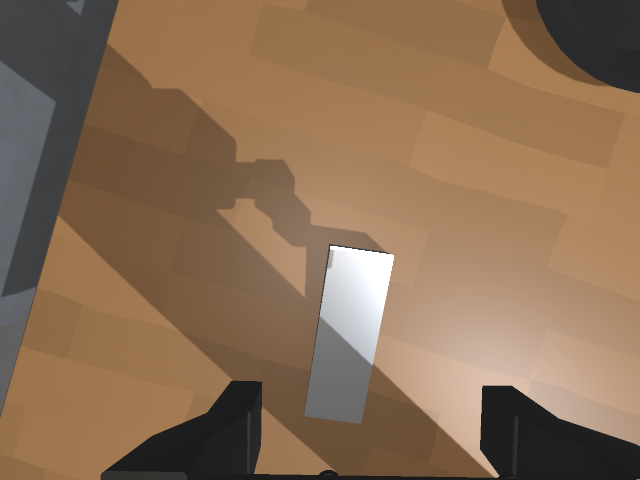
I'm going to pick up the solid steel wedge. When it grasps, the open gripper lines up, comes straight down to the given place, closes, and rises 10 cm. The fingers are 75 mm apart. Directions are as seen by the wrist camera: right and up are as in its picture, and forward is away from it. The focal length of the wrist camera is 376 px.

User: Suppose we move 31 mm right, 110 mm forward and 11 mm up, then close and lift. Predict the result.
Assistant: A finger hits the solid steel wedge on the way in.

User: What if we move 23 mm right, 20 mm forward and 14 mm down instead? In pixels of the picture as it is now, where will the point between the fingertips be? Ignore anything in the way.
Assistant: [422, 426]

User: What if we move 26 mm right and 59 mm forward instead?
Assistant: [407, 359]

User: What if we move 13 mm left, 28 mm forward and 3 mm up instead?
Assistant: [330, 376]

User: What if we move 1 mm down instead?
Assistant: [371, 417]

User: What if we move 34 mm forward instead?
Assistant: [360, 378]

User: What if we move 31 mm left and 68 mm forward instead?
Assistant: [294, 355]
